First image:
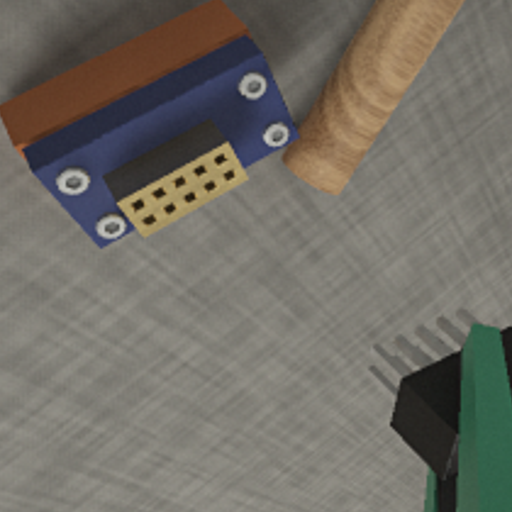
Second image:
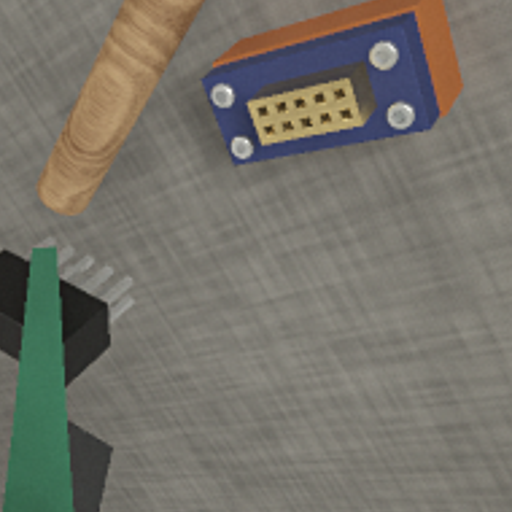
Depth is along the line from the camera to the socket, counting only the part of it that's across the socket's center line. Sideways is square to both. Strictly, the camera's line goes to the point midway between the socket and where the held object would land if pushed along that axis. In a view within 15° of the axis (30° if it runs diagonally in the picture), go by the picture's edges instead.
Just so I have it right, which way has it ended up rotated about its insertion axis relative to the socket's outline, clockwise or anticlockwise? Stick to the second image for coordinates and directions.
Clockwise
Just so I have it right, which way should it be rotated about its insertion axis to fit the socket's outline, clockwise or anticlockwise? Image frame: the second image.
Anticlockwise
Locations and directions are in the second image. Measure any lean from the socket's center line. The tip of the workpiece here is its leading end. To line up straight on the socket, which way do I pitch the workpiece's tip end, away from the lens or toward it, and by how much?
Away from the lens, 6.0°
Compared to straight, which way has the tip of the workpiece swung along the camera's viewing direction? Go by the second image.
Toward the camera
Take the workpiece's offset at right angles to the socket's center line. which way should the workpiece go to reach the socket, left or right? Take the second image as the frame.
right
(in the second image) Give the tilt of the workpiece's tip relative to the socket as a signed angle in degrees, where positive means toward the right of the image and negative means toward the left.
+5.2°
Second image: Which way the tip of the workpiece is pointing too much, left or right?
It points too much to the right.
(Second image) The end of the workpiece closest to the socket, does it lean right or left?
It leans right.
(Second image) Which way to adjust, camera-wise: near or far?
Near.
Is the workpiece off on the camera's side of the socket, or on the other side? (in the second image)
the other side
